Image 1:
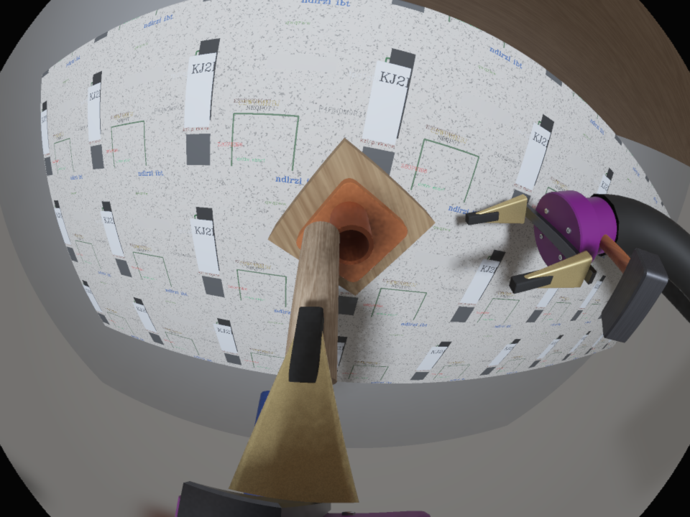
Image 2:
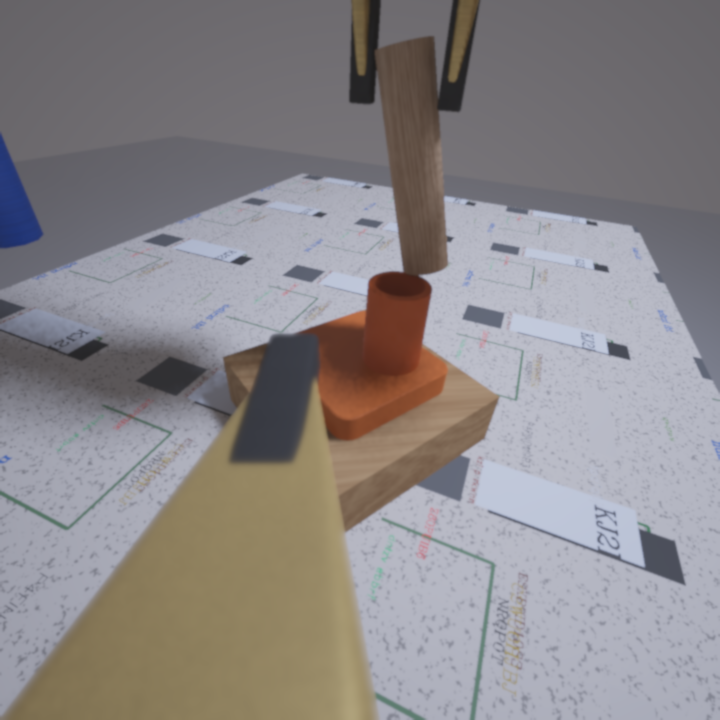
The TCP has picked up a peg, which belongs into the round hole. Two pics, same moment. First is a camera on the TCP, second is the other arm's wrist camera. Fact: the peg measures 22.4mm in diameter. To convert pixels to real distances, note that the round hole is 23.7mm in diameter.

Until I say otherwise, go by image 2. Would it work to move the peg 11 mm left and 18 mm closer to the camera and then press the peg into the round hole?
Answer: No. Swing the peg's back end 13.9 degrees right, pivoting on its tip. Then make that move, and push it straight in.
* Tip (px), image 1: (321,235)
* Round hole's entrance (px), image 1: (350,246)
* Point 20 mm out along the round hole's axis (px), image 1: (352,263)
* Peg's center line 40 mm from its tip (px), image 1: (316,288)
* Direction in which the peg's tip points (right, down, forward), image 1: [0.00, -0.74, 0.68]
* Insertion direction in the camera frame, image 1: [-0.01, -0.55, 0.84]
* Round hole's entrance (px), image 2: (400,284)
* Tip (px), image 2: (425,266)
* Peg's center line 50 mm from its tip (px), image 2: (414,154)
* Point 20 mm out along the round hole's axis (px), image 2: (405,242)
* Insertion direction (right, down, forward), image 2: [-0.05, 0.80, 0.60]
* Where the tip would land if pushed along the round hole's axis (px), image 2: (424,271)
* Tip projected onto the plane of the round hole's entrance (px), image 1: (321,233)

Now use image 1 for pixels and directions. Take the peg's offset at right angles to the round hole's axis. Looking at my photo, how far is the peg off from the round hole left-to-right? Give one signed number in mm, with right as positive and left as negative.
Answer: -19 mm

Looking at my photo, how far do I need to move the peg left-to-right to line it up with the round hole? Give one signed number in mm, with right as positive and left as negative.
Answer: +19 mm
